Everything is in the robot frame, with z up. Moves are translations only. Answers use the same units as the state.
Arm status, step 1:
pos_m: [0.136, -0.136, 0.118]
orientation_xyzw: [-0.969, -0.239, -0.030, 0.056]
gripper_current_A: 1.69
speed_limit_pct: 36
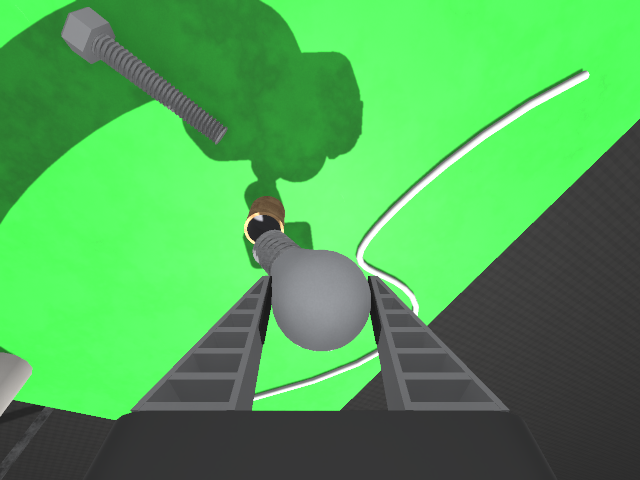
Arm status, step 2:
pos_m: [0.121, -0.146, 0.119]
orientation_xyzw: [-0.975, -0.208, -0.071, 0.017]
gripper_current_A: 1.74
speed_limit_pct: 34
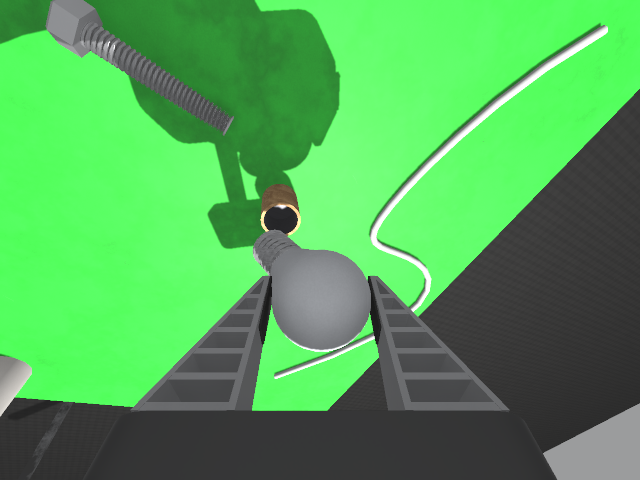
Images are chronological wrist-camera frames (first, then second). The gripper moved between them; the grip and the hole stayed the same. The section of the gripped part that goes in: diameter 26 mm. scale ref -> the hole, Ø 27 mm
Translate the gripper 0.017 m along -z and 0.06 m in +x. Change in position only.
[0.060, 0.000, -0.017]
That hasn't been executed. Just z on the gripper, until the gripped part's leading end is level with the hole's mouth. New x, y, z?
[0.121, -0.146, 0.077]
